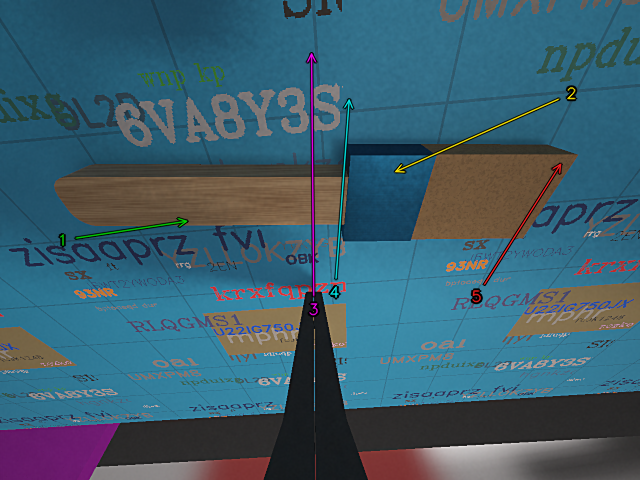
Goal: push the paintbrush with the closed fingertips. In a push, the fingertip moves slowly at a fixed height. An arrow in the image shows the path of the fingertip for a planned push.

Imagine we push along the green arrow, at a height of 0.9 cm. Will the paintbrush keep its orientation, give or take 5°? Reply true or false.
true

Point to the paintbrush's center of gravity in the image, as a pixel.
(340, 194)
